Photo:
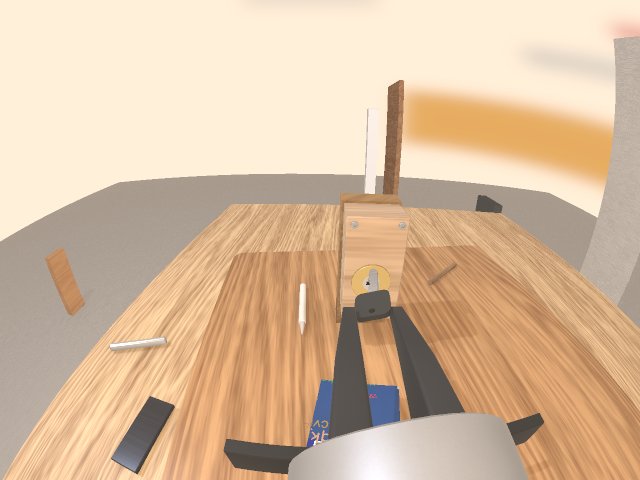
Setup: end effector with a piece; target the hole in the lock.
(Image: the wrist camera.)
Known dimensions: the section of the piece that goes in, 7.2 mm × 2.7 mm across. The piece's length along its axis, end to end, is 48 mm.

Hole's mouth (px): (371, 283)
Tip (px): (372, 270)
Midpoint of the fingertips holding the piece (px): (372, 310)
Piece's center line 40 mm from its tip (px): (372, 308)
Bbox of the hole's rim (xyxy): [366, 281, 376, 284]
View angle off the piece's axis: 35°
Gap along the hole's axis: 6 mm
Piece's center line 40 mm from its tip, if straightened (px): (381, 304)
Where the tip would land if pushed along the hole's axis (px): (371, 266)

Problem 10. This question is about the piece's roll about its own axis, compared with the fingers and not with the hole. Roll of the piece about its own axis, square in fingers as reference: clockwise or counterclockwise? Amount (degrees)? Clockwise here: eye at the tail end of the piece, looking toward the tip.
Unclear from this view: probably between 7° counterclockwise and 37° counterclockwise. I'd look again from closer, or from another side.

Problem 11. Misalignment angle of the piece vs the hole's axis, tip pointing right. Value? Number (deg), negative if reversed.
9

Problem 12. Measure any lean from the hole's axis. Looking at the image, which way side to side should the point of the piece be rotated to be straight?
Left

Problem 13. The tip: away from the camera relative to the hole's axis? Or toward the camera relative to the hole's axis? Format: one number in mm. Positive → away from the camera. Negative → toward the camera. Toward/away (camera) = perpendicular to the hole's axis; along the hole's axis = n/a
-14

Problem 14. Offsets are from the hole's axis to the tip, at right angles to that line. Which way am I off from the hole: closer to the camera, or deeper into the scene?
Closer to the camera.

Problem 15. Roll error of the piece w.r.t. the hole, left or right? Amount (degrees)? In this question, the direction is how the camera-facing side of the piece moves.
Unclear from this view: somewhere between 34° left and 3° left. A closer look or another angle would help.
